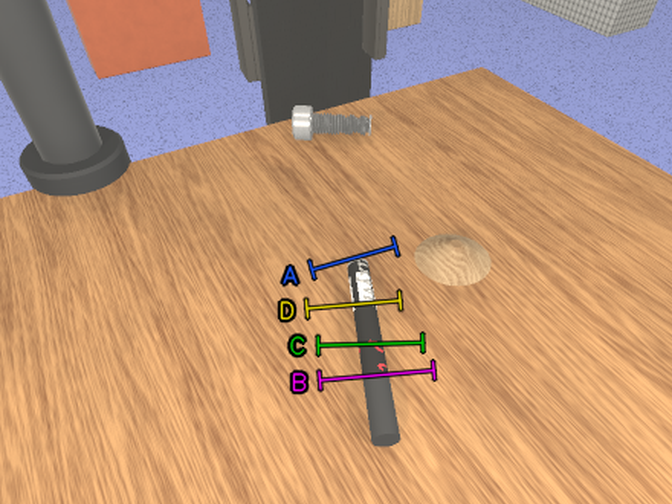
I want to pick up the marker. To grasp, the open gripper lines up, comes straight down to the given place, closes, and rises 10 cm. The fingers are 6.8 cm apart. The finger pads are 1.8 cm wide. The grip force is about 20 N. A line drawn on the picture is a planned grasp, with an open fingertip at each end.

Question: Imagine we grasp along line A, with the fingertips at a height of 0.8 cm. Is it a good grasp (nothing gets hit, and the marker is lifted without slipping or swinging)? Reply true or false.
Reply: false
